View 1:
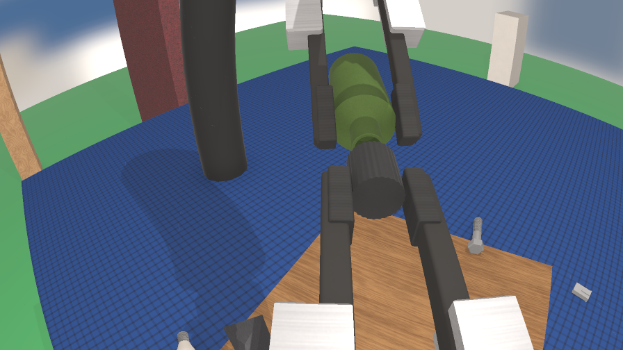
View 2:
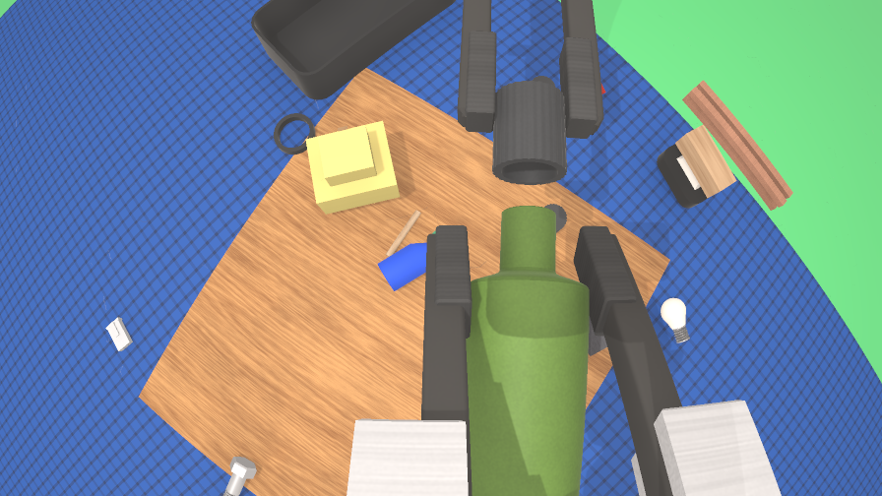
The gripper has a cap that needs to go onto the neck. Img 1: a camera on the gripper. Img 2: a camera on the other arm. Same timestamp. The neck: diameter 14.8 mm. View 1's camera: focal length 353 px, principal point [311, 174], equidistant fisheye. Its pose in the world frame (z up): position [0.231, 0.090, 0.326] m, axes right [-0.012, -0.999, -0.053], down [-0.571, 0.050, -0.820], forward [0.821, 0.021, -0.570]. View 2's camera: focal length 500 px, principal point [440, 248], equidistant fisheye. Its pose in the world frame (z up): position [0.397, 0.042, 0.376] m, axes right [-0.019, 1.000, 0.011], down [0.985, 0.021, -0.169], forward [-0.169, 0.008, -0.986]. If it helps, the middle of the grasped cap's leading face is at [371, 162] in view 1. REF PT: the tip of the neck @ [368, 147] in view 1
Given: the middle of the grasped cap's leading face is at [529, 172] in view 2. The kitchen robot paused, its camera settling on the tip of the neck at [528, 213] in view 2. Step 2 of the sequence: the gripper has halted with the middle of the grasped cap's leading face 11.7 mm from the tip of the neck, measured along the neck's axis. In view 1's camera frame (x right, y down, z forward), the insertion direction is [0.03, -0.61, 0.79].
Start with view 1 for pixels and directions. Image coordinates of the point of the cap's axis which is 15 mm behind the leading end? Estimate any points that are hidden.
[375, 184]

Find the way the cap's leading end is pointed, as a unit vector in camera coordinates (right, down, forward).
[0.03, -0.61, 0.80]

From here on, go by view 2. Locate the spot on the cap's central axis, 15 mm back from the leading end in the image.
[529, 124]

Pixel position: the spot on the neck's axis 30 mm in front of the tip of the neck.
[529, 115]

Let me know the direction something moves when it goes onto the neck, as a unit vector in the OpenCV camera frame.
[-0.06, 0.97, -0.22]

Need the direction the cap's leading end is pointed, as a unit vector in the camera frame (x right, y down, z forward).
[-0.06, 0.98, -0.21]

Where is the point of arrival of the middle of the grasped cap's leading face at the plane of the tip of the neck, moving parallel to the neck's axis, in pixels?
[529, 212]

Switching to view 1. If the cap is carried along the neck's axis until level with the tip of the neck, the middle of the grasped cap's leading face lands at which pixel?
[368, 146]

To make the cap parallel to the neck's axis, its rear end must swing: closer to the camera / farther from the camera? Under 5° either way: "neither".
neither

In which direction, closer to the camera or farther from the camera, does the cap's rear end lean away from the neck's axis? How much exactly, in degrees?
0.3° closer

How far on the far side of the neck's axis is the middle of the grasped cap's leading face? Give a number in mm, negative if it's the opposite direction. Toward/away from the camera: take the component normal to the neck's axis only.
-0.5

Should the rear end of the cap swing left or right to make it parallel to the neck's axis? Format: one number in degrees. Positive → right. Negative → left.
-0.2

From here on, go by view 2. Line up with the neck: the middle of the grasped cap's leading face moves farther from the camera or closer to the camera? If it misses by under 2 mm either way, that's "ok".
ok

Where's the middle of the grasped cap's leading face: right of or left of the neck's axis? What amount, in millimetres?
0.1 mm right
